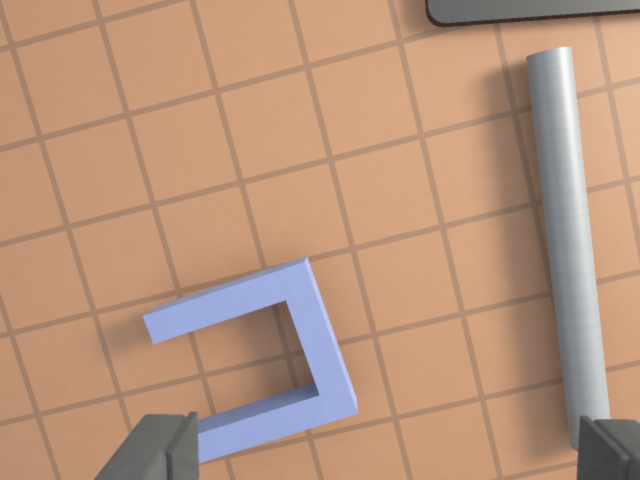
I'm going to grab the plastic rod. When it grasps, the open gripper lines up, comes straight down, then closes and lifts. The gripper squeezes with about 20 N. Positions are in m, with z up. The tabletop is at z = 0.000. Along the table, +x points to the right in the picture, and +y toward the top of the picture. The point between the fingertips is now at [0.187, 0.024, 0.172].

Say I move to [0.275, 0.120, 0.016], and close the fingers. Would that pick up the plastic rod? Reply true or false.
false
